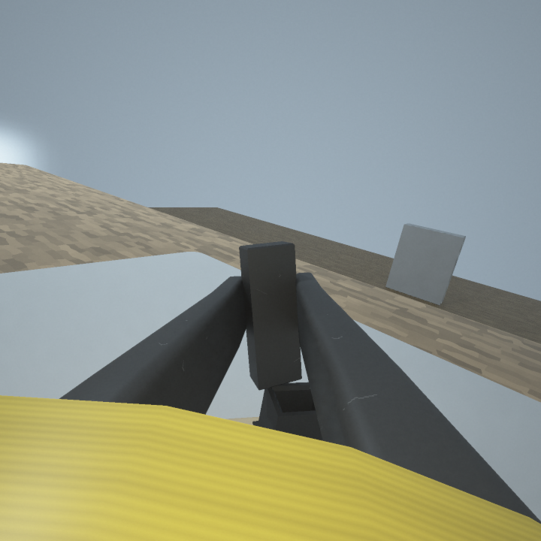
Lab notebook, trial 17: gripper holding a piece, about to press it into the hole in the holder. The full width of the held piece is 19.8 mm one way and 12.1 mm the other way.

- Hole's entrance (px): (301, 397)
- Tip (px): (275, 378)
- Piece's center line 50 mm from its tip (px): (267, 267)
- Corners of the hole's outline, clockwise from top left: (274, 388), (316, 386), (328, 407), (283, 409)
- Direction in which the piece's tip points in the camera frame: [0.07, 0.98, 0.18]
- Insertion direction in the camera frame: [-0.16, 0.94, 0.29]
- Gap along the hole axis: 5 mm
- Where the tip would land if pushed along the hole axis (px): (273, 387)
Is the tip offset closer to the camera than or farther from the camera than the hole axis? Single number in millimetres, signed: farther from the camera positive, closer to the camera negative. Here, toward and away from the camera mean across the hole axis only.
2
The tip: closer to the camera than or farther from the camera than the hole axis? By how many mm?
Farther, 2 mm
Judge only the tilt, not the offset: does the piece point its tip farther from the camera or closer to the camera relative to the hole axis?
Closer
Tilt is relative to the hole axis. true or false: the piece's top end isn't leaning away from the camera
false
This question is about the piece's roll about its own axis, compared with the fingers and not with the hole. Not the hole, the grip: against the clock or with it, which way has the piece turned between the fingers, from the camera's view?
against
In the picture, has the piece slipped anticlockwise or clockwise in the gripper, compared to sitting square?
anticlockwise
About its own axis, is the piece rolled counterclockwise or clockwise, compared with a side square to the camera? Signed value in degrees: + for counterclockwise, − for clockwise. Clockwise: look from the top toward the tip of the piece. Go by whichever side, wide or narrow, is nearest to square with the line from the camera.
19.4
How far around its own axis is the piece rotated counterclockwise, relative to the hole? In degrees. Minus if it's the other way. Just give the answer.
4.8
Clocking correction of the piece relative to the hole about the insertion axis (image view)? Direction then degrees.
CW 4.8 deg
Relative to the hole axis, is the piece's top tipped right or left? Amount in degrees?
Left, 14.5 degrees
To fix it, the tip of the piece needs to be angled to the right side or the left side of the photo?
It needs to be angled to the left side.
